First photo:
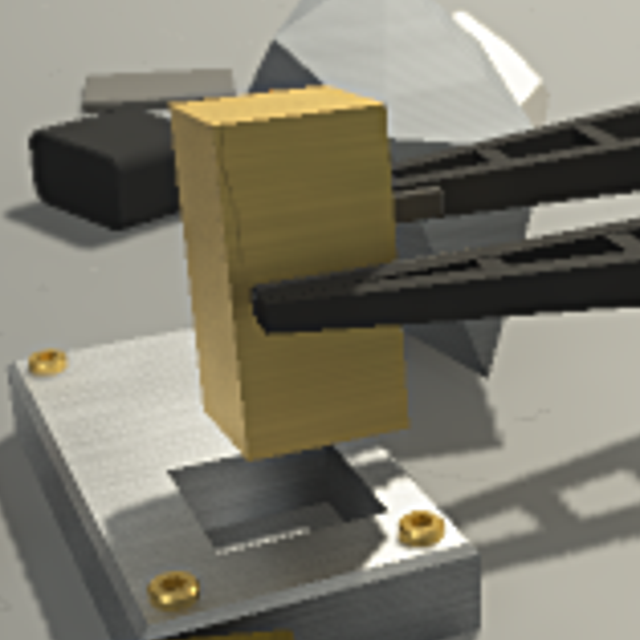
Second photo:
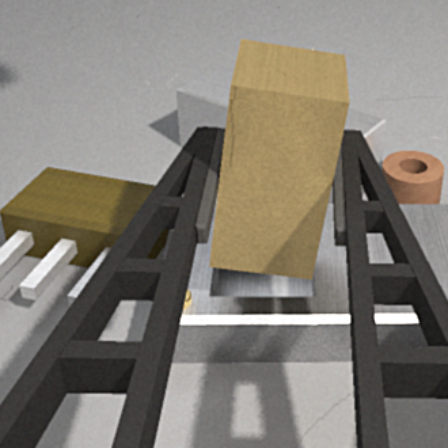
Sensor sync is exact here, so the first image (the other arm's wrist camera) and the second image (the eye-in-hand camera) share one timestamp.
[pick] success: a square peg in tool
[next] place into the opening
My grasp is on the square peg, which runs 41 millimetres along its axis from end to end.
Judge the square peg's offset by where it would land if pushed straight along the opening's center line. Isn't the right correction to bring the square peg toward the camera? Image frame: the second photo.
No
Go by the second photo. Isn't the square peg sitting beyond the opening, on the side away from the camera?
No
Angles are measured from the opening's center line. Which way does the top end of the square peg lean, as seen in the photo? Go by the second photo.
Right
